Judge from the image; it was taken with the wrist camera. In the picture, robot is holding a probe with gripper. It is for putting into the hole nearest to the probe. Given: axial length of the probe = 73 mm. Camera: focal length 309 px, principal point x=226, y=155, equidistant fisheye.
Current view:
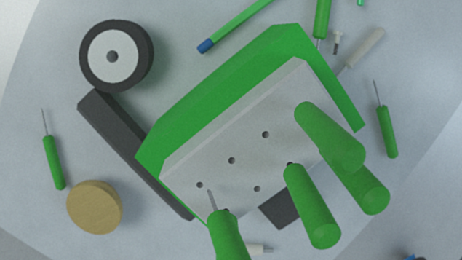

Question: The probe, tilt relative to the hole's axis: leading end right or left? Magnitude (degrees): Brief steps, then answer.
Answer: Leading end at x=208, y=188
30 mm back along its center line: x=222, y=227
If it were straight, that would be at x=206, y=228
The difference has a component of 15.4 px right
At about 2.7 px/mm, that's 15.4 / 2.7 = 5.7 mm
Its rear end leans asin(5.7 / 30) = 11° that way, so its leading end points left
=> Left, 11°
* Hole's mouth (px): x=199, y=184
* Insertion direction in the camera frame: [-0.03, -0.39, 0.92]
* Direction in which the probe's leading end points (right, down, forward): [-0.22, -0.38, 0.90]
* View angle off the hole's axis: 29°
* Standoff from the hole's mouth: 4.0 mm
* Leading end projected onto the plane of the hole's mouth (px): x=208, y=184
